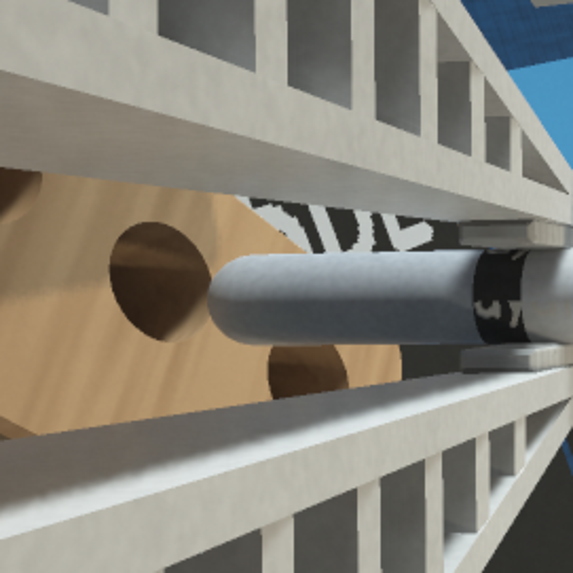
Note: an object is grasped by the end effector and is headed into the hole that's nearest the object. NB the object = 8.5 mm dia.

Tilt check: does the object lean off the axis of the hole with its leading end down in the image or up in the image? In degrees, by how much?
16° up
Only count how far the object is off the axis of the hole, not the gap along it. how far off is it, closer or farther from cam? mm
closer, 2.4 mm
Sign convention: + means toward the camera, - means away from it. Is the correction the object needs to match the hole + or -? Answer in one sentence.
The correction is -.
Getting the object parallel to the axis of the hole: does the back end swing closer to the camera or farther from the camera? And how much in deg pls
13° closer
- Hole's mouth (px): (163, 281)
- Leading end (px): (214, 300)
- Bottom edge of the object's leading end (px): (216, 320)
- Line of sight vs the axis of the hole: 44°
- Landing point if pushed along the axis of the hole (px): (156, 318)
